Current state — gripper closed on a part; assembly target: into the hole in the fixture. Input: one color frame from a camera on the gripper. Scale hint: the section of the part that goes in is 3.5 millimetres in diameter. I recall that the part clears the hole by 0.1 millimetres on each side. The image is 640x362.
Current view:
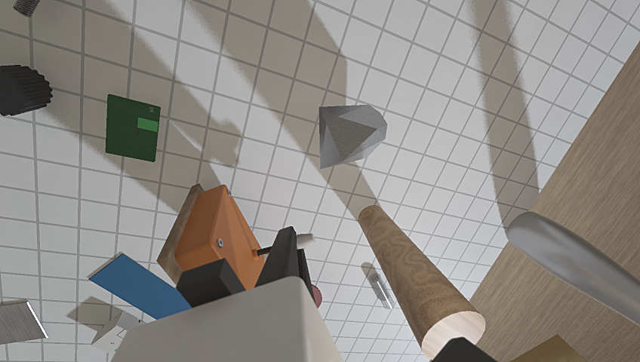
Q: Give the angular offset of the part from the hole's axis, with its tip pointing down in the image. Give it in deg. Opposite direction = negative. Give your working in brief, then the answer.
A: Tip at (257, 252)
30 mm back along its center line: (305, 240)
If it were straight, that would be at (304, 233)
The difference has a component of 5.8 px down in the image
At about 1.71 px/mm, that's 5.8 / 1.71 = 3.4 mm
Its tail end leans asin(3.4 / 30) = 7° that way, so its tip points up in the image
So: -7

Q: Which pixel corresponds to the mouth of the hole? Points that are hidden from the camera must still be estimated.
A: (257, 253)

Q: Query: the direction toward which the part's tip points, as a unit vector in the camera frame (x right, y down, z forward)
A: [-0.95, 0.28, 0.14]

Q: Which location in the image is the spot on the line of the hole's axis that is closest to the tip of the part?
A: (258, 253)

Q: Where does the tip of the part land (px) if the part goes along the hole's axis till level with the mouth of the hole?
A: (257, 253)
